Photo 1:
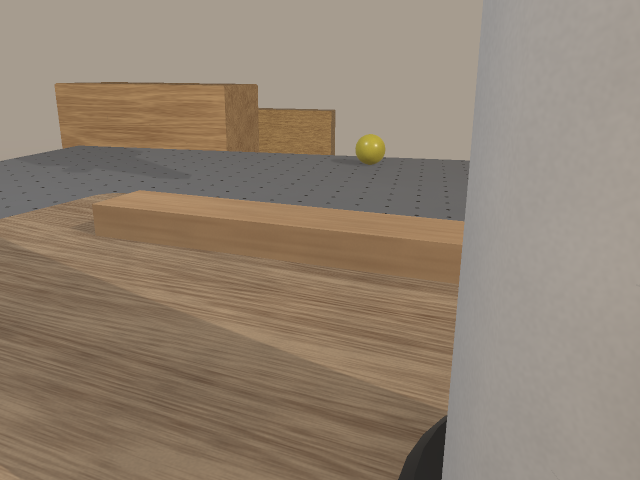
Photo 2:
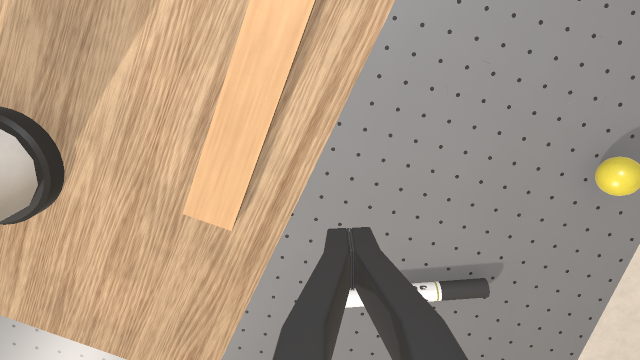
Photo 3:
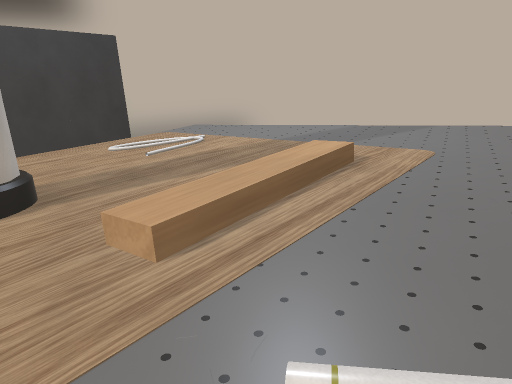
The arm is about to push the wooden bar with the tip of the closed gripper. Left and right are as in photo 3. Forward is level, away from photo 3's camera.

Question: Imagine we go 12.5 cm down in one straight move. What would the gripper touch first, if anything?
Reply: Nothing
